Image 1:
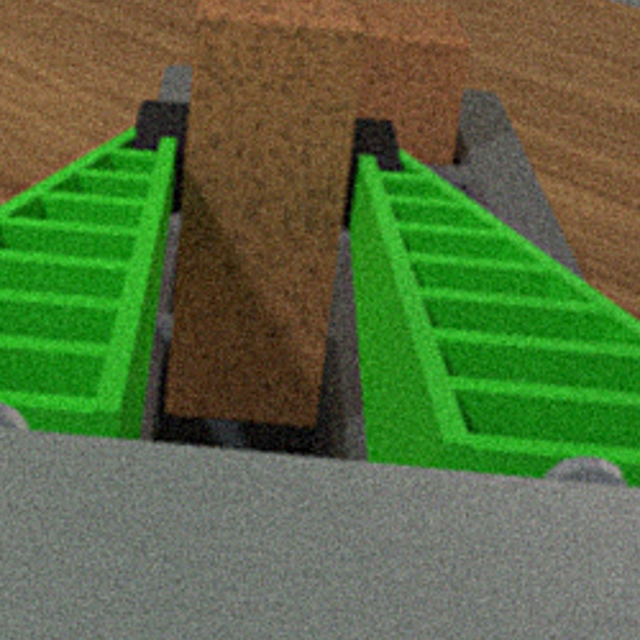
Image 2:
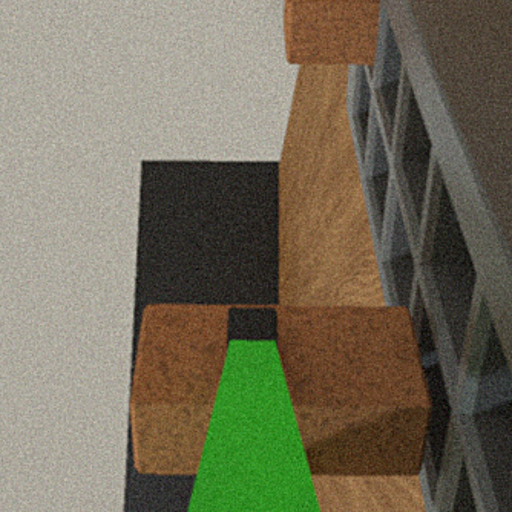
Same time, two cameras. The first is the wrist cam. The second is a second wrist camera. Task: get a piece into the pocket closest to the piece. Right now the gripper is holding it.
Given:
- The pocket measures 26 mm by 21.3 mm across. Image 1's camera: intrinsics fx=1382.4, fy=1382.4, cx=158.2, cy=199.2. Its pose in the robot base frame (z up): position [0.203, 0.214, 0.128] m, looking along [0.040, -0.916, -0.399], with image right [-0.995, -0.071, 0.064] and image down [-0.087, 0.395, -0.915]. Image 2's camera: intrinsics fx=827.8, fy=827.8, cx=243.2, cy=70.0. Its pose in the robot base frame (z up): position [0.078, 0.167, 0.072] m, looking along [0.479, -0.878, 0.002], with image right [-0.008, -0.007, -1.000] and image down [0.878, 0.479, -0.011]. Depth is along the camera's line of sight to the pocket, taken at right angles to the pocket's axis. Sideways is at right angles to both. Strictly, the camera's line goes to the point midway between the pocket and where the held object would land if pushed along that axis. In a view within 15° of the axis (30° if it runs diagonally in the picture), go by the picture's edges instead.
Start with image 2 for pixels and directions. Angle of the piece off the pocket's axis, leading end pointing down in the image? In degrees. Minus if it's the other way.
-0.1
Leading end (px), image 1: x=241, y=376
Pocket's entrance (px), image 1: x=244, y=388
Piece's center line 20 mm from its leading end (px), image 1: x=256, y=229
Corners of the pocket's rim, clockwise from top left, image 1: x=165, y=329, x=326, y=344, x=335, y=455, x=150, y=438
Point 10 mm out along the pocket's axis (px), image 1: x=251, y=316
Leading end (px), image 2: x=416, y=388
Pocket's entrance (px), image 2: x=425, y=387
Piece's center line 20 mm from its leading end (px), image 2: x=303, y=387
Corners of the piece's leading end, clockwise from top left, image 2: x=410, y=313, x=432, y=406, x=422, y=468, x=402, y=373
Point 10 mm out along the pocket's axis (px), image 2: x=368, y=387
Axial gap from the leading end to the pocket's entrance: 1.4 mm
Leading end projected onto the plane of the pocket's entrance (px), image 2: x=424, y=388
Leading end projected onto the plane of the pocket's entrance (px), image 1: x=240, y=386

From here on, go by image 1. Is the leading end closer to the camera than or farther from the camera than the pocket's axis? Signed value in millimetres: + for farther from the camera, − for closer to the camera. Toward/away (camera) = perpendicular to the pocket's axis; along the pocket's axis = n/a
0.3
